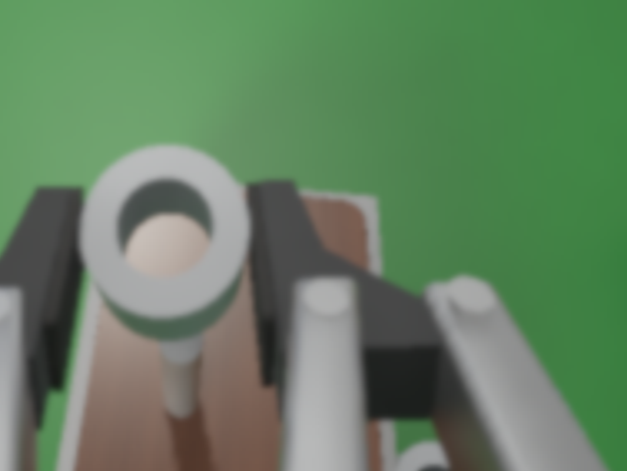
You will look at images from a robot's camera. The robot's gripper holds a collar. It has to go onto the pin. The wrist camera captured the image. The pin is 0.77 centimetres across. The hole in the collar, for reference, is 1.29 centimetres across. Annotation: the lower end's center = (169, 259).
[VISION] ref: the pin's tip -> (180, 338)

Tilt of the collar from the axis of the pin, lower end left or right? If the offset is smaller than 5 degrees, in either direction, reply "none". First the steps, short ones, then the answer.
Lower end at (169, 259)
10 mm back along its center line: (166, 237)
If it were straight, that would be at (168, 233)
The difference has a component of 1.8 px left
At about 7.34 px/mm, that's 1.8 / 7.34 = 0.2 mm
Its top leans asin(0.2 / 10) = 1° that way, so its lower end points right
Answer: none

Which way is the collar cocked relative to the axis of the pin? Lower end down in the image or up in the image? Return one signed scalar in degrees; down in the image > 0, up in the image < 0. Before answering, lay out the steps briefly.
Lower end at (169, 259)
10 mm back along its center line: (166, 237)
If it were straight, that would be at (168, 233)
The difference has a component of 3.8 px down in the image
At about 7.4 px/mm, that's 3.8 / 7.4 = 0.5 mm
Its top leans asin(0.5 / 10) = 3° that way, so its lower end points up in the image
Answer: -3

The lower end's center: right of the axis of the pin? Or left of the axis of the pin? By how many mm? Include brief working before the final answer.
Lower end at (169, 259), pin at (180, 338)
Gap along the axis ≈ 24.7 mm
Pushed straight on, it lands at (171, 308)
Its miss has a component of 9.9 px left
Scale that way ≈ 5.88 px/mm
Offset = 9.9 / 5.88 = 1.7 mm
Answer: Left, 1.7 mm

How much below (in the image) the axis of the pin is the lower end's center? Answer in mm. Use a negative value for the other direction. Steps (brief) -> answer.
Lower end at (169, 259), pin at (180, 338)
Gap along the axis ≈ 24.7 mm
Pushed straight on, it lands at (171, 308)
Its miss has a component of 29.3 px up in the image
Scale that way ≈ 6.4 px/mm
Offset = 29.3 / 6.4 = 4.6 mm
Answer: -4.6
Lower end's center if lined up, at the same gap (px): (180, 292)
